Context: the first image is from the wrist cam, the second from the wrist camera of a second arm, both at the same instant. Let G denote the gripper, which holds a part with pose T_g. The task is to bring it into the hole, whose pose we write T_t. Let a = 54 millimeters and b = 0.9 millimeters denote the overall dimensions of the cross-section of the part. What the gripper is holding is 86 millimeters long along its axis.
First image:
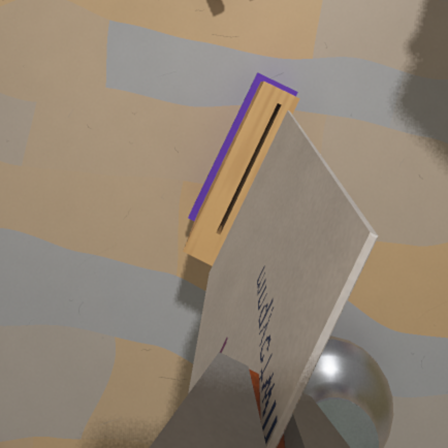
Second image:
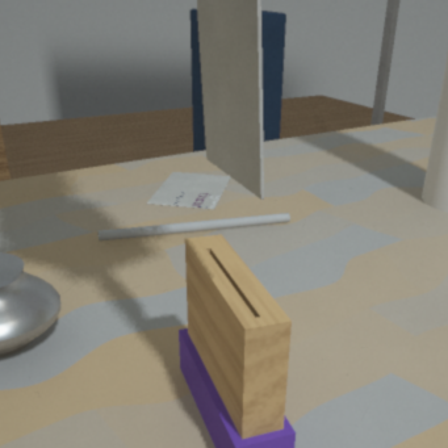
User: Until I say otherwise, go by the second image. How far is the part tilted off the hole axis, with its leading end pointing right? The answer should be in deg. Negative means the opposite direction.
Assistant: +3
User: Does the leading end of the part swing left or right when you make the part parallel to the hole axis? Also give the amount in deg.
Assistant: left, 3°
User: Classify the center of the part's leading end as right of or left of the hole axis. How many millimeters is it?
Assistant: right, 0.1 mm
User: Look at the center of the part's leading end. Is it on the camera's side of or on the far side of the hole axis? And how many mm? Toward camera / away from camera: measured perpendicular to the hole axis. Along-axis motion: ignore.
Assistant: camera's side, 0.3 mm
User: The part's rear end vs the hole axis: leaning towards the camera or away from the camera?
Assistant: away
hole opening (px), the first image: [249, 168]
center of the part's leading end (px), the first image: [249, 191]
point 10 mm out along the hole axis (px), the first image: [249, 173]
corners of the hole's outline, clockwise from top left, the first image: [276, 104], [281, 106], [220, 233], [216, 231]
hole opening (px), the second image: [230, 279]
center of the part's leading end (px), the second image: [232, 177]
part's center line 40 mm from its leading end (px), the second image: [226, 39]
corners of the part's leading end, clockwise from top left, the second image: [207, 160], [210, 160], [262, 198], [259, 198]
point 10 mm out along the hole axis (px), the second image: [230, 253]
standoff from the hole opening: 37.0 mm
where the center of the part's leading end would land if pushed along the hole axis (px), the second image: [230, 279]
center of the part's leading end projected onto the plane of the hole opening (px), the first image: [249, 167]
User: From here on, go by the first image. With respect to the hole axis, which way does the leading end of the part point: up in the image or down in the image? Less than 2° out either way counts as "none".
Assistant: up
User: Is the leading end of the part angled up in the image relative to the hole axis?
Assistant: yes
